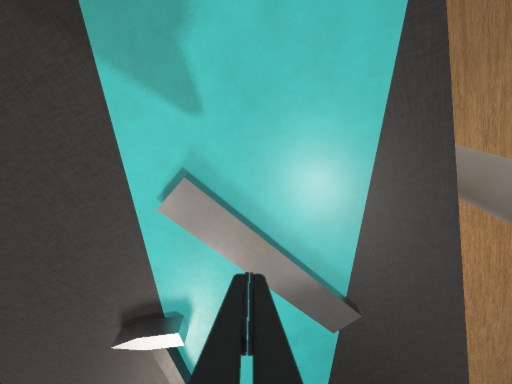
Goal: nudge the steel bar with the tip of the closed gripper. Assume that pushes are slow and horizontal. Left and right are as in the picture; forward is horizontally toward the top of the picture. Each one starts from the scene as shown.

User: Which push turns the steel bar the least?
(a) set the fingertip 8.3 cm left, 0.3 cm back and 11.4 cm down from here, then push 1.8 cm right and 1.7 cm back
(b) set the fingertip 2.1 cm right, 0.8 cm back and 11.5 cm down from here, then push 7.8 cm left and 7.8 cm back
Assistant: (a)

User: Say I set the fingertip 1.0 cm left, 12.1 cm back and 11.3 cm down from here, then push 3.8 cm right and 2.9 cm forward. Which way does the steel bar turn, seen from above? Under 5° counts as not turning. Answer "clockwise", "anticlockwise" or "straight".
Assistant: straight

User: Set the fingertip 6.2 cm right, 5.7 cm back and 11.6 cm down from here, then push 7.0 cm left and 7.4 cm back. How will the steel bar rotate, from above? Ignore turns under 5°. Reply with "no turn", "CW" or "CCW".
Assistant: CW

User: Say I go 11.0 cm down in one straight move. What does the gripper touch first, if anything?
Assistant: Nothing

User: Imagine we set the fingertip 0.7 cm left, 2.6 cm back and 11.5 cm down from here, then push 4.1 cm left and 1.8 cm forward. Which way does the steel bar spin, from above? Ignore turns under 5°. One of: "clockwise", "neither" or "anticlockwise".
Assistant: neither
